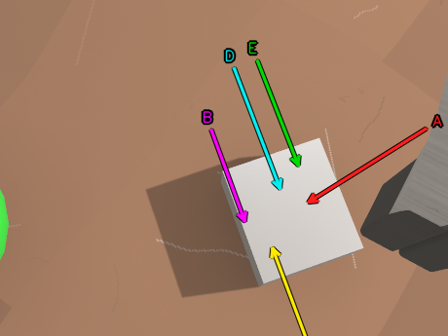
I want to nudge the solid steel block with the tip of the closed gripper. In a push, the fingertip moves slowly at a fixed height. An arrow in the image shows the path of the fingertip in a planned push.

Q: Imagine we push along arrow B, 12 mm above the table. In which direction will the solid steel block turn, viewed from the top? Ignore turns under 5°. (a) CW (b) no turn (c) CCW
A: c
